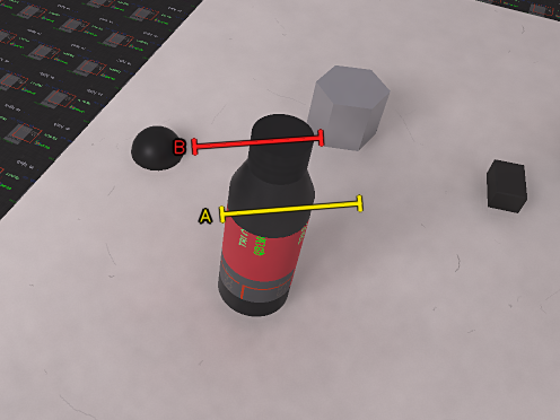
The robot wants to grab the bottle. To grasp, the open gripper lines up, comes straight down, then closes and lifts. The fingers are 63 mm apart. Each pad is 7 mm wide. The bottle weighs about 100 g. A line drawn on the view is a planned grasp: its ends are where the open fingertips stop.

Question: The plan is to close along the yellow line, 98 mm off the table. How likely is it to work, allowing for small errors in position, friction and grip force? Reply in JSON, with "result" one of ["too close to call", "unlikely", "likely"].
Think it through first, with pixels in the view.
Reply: Open fingertips: [222, 214] and [359, 203]
Way in: clear.
Between the pads: nothing. They close 7 mm to the side of it.
Answer: {"result": "unlikely"}
